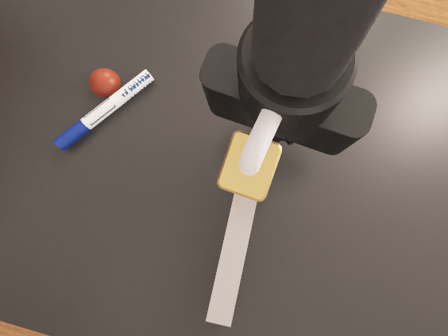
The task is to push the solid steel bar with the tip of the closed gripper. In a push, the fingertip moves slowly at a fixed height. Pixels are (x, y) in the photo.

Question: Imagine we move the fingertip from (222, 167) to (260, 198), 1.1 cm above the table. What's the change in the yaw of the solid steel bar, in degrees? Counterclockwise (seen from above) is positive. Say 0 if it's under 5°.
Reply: -24
